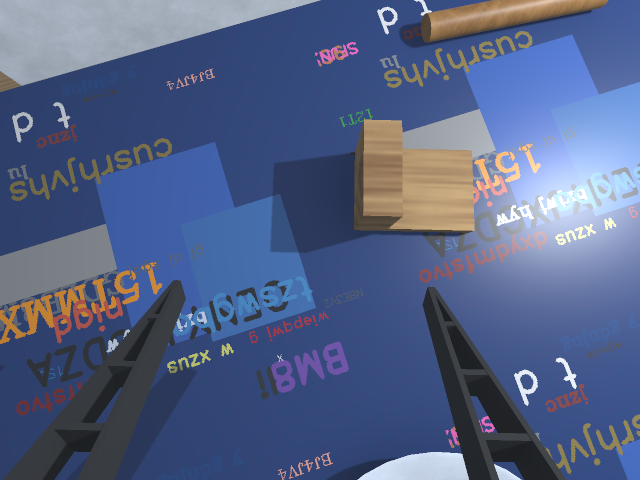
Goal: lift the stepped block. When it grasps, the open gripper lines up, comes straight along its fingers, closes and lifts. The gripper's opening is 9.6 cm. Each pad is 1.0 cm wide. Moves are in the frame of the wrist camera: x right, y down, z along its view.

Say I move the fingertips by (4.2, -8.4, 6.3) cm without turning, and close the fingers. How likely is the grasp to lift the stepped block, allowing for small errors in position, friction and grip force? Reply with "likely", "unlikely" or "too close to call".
too close to call

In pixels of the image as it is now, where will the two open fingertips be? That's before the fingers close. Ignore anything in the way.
(298, 127) and (466, 132)

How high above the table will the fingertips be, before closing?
5.4 cm

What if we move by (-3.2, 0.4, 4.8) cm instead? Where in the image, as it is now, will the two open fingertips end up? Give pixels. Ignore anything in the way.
(157, 284) and (338, 289)

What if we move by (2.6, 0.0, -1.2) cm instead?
(242, 294) and (505, 301)

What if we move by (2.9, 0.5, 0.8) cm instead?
(260, 299) and (489, 304)

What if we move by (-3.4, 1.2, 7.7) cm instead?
(175, 292) and (333, 296)

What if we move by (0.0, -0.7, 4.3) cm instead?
(214, 265) and (401, 270)

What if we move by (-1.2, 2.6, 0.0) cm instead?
(152, 355) and (393, 361)

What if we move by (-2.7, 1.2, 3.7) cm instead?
(157, 304) and (350, 309)
